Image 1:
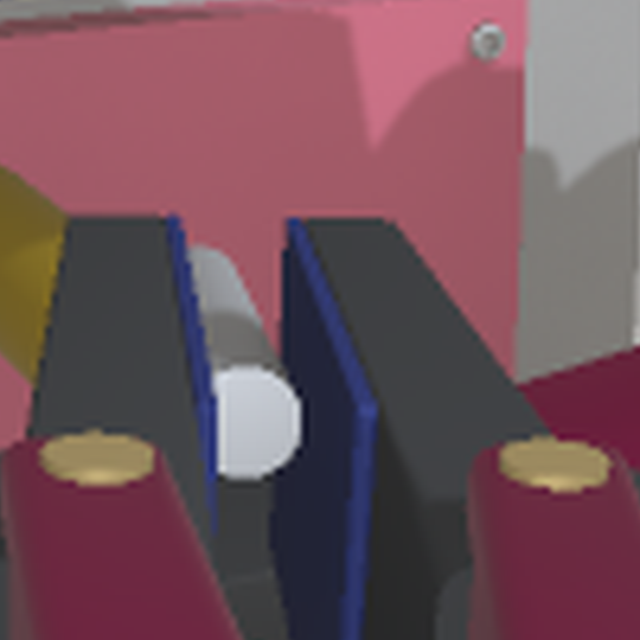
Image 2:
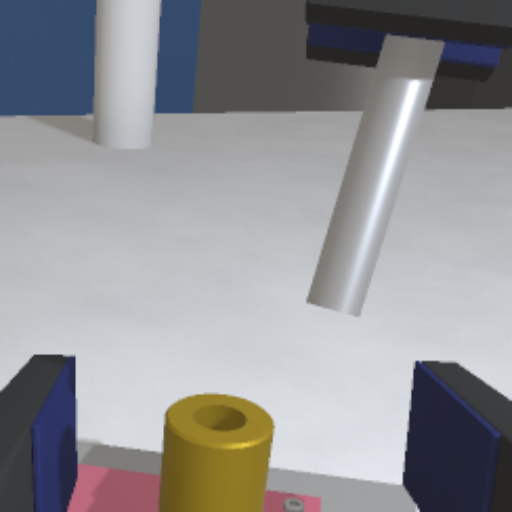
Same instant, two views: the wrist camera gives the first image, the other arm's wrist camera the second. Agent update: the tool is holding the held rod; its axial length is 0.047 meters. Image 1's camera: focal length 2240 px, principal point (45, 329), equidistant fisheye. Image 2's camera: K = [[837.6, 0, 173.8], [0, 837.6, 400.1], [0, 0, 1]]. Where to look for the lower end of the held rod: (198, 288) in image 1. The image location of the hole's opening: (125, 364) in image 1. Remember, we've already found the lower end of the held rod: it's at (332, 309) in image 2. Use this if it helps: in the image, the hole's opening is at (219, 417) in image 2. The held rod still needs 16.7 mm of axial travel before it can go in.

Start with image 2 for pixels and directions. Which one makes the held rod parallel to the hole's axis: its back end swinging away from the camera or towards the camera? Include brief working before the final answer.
If it were straight, the held rod would be seen about 70° from end-on
It's seen about 89° from end-on
Its back end leans 89 - 70 = 19° away from the camera, so its leading end points towards the camera
Answer: Towards

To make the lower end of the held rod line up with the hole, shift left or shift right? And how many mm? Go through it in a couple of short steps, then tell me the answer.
Leading end at (332, 309), hole at (219, 417)
Gap along the axis ≈ 16.7 mm
Pushed straight in, it lands at (312, 429)
Its miss has a component of 93.7 px right
Scale that way ≈ 7.72 px/mm
Offset = 93.7 / 7.72 = 12.1 mm
Answer: 12.1 mm left

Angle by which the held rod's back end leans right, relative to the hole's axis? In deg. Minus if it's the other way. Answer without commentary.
9

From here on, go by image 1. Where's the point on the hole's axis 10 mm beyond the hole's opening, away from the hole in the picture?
(168, 403)

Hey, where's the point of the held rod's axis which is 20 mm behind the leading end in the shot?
(215, 336)

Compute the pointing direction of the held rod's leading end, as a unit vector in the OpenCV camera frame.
[0.01, -0.19, 0.98]

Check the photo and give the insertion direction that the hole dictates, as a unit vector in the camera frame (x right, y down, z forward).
[-0.33, -0.31, 0.89]

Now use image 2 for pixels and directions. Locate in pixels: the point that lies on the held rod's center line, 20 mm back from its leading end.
(383, 143)

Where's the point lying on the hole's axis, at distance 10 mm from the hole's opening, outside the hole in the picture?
(227, 348)

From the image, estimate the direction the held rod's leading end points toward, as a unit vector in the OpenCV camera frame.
[-0.26, 0.95, 0.16]

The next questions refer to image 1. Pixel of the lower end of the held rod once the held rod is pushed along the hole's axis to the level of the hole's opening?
(123, 231)
